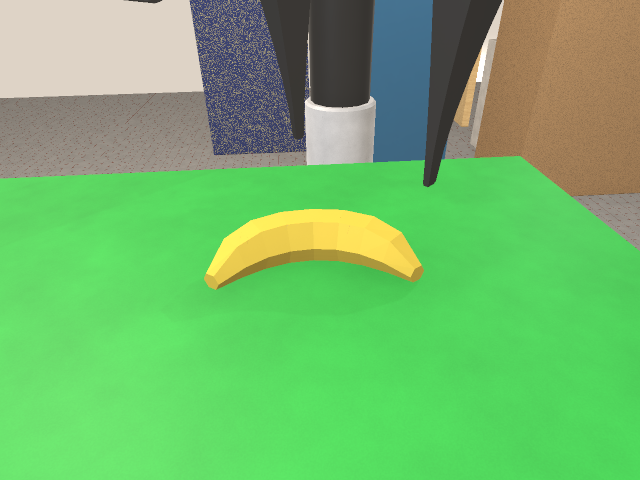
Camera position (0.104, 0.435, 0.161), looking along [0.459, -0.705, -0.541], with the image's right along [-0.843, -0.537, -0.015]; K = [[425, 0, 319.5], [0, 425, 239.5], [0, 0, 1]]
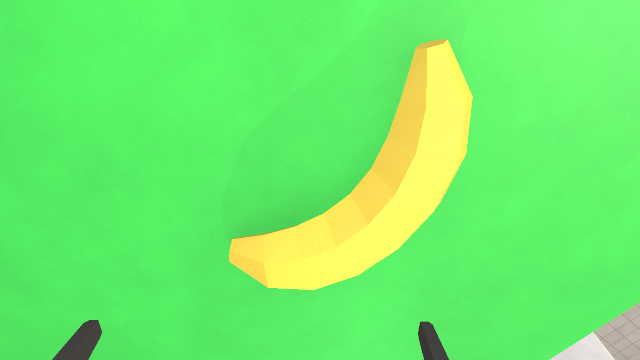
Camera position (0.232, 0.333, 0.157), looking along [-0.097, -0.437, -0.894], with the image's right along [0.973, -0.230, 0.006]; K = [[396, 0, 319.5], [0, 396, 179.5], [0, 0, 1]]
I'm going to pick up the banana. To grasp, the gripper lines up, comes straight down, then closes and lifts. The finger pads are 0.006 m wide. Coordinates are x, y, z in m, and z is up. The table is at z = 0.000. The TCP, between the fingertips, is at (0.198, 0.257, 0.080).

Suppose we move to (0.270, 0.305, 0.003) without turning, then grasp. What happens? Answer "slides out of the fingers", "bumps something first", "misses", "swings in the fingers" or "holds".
slides out of the fingers

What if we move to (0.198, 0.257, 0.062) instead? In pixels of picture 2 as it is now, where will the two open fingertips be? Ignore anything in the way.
(128, 279) and (404, 281)

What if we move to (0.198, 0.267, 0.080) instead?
(81, 297) and (414, 299)
